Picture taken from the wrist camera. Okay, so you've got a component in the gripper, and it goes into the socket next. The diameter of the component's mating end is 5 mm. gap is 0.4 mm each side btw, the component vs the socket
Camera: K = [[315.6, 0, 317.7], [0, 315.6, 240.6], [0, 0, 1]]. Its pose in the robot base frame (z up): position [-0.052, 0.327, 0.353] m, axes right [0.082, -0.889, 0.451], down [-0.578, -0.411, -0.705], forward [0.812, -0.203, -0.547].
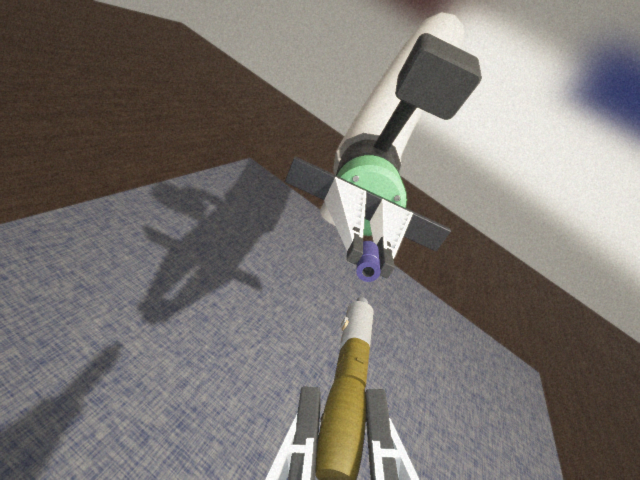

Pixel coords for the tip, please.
(361, 301)

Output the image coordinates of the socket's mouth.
(368, 272)

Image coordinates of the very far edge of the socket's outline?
(368, 276)

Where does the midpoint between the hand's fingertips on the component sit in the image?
(342, 396)

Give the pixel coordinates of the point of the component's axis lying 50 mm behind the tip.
(344, 414)

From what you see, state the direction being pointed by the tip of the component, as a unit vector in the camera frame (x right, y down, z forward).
[0.22, -0.52, 0.83]

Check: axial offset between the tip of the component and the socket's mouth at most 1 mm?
no

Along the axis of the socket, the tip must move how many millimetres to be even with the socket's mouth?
26 mm

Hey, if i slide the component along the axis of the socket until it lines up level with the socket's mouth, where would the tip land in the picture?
(361, 269)

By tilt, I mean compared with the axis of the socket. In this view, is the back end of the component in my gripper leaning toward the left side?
Yes

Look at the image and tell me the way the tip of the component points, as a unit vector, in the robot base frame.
[0.99, -0.15, 0.01]

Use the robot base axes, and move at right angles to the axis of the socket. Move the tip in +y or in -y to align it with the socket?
-y

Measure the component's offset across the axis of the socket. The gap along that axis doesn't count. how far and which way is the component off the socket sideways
3 mm left

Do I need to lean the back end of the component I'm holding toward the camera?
Yes.

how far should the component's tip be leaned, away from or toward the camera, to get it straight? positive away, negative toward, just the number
+5°

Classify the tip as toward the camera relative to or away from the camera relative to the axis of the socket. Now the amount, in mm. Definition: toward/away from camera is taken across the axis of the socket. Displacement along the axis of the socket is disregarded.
toward, 1 mm

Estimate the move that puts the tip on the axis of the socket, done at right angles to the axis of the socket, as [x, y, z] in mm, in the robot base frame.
[-0.3, -3.4, 0.6]

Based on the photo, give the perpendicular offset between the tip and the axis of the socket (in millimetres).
3 mm
